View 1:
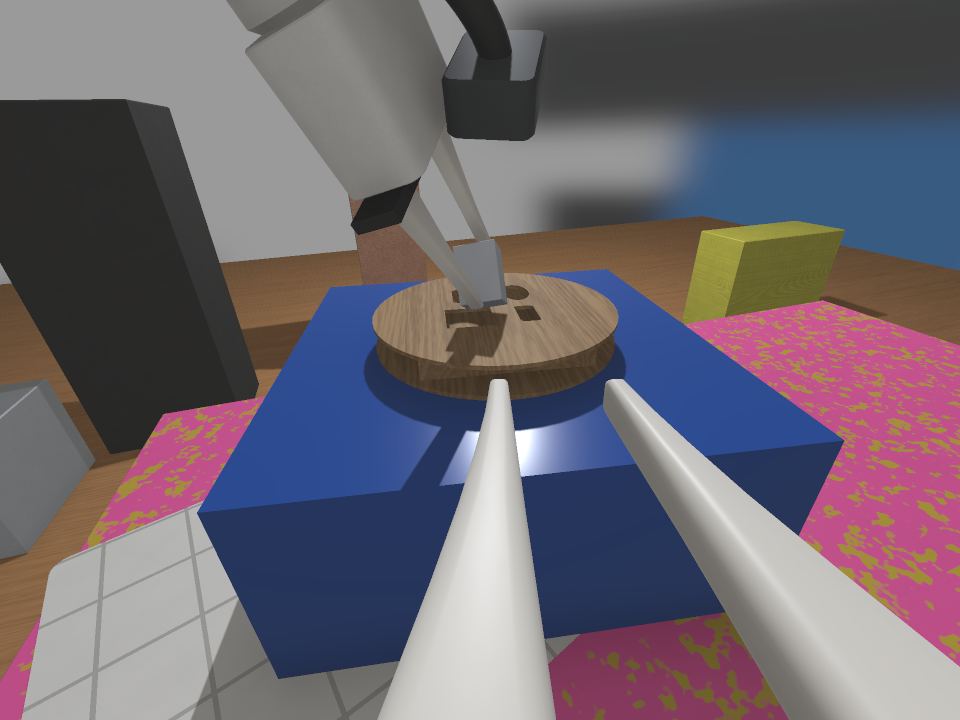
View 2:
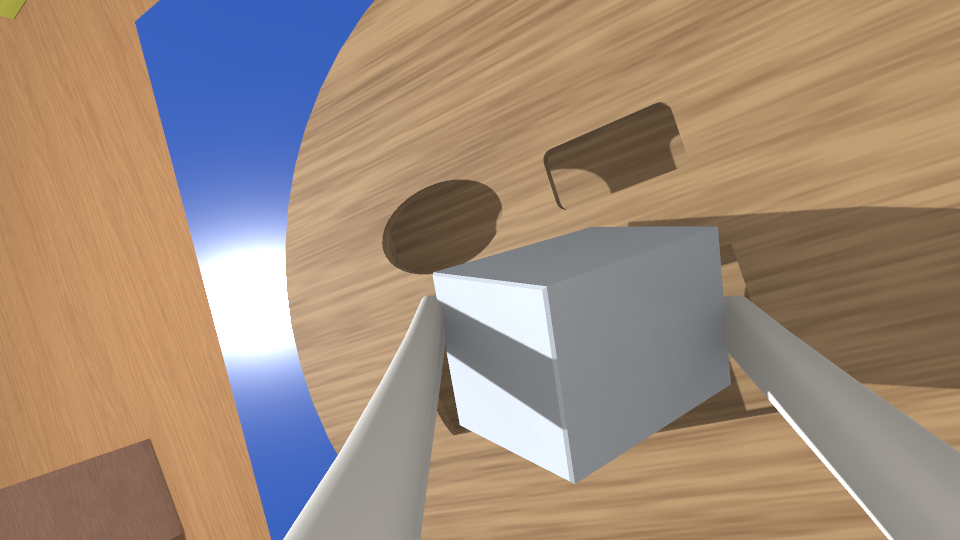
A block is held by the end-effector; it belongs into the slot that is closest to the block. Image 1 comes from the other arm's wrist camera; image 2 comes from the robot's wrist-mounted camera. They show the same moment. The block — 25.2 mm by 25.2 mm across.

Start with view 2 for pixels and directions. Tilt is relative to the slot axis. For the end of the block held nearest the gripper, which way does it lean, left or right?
left
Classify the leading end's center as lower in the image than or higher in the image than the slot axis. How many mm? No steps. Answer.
Higher, 10 mm
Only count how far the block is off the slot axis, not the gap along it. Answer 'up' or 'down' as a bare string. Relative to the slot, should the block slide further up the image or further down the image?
down
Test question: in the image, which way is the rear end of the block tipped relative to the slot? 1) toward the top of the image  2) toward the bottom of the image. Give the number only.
2
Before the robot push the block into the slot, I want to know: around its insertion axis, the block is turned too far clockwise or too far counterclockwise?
Too far clockwise
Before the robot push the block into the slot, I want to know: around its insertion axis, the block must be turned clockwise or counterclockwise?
Counterclockwise
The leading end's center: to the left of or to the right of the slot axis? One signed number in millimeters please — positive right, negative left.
-2
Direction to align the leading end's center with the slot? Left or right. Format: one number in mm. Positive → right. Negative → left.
2
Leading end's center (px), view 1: (484, 305)
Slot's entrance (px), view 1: (469, 317)
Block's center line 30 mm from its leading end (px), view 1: (478, 256)
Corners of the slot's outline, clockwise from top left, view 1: (444, 310), (489, 306), (496, 324), (447, 328)
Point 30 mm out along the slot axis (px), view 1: (467, 270)
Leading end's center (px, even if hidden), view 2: (657, 298)
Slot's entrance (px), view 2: (672, 346)
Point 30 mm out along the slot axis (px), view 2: (640, 386)
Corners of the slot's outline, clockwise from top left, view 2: (573, 291), (731, 243), (788, 410), (620, 438)
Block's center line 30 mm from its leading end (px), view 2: (525, 355)
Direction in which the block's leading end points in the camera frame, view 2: [0.80, -0.24, 0.56]
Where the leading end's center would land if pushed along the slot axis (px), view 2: (664, 293)
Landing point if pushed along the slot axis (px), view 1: (485, 316)
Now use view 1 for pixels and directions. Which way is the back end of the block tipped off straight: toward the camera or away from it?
The back end is tipped away from the camera.
